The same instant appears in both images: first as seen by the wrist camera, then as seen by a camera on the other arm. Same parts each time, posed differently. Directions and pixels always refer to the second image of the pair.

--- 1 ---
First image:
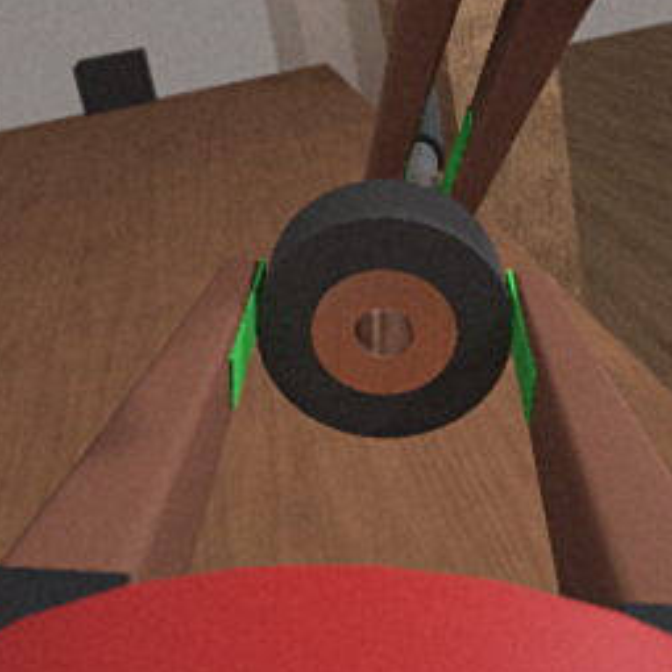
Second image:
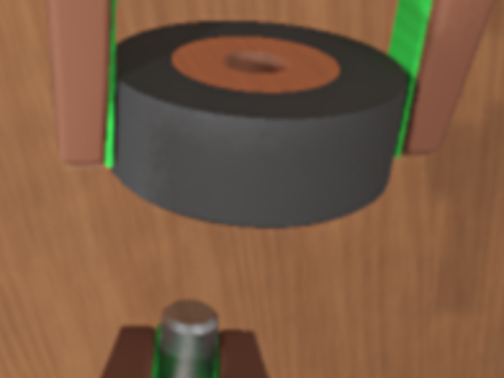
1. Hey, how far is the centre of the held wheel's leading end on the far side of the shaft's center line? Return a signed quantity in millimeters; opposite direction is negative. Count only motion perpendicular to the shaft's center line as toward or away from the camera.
1.8
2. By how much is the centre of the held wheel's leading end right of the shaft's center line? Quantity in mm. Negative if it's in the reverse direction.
6.6
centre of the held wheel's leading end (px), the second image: (246, 161)

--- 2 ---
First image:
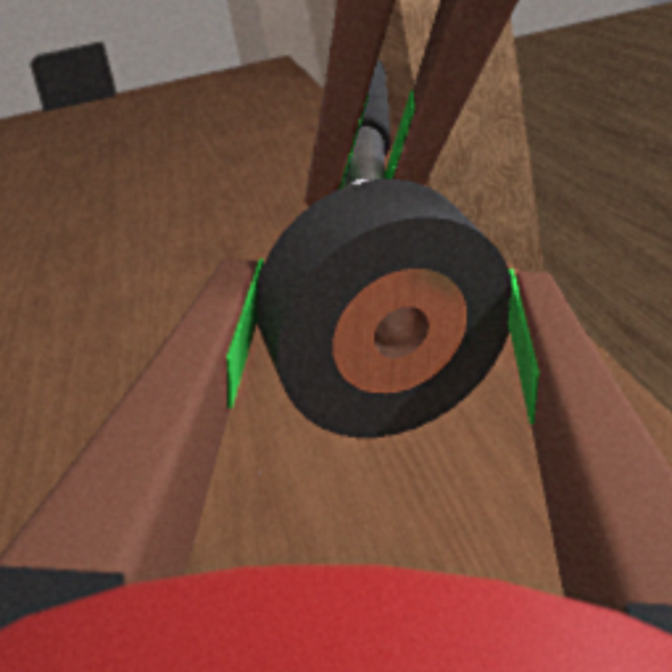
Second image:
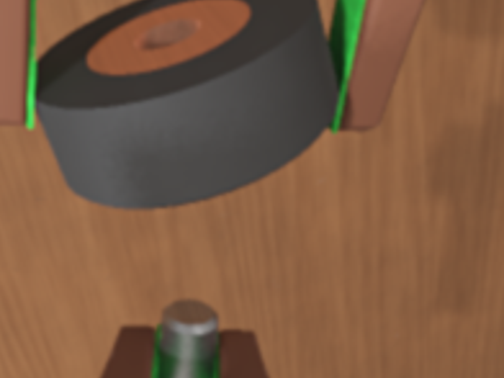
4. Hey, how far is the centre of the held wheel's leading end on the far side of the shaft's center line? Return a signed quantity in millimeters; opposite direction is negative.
0.9
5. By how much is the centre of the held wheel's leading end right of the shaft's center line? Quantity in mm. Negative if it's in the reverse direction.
-1.0
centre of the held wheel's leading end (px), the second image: (198, 130)
